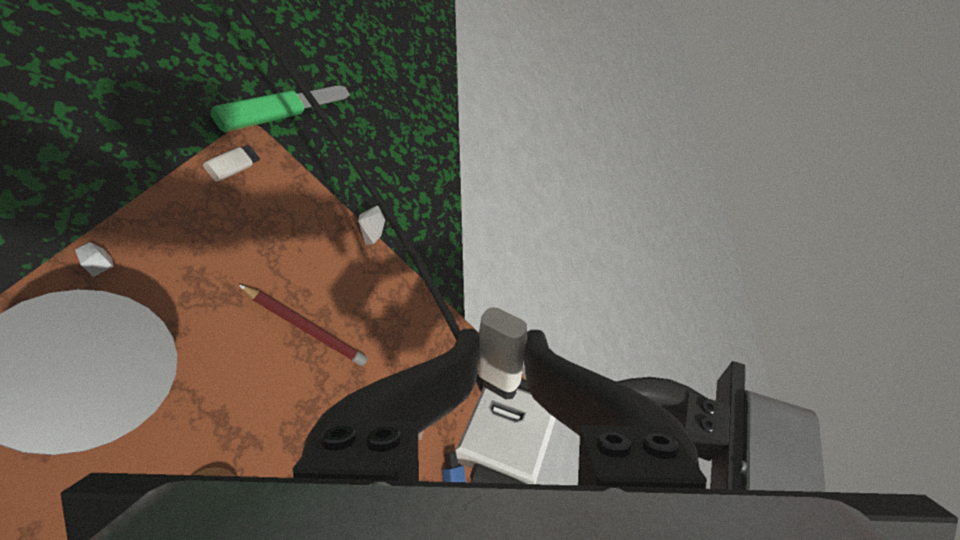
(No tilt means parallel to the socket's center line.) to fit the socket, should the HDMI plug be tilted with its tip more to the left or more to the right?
right

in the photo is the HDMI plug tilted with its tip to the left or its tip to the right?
left

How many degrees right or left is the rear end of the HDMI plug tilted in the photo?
3° right.

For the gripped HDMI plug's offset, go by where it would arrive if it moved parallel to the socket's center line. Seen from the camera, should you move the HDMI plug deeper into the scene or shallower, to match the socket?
Shallower

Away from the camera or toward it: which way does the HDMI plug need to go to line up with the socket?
toward

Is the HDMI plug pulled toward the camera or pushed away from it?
pushed

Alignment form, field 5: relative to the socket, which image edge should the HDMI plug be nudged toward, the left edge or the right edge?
Right edge

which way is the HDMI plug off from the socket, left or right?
left

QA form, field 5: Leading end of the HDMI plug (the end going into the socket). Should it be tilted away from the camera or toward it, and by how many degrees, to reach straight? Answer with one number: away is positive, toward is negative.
6°

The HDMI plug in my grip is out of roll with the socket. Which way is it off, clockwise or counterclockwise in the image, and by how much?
Clockwise, by 11°.

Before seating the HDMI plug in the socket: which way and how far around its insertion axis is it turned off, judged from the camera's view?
clockwise 11°
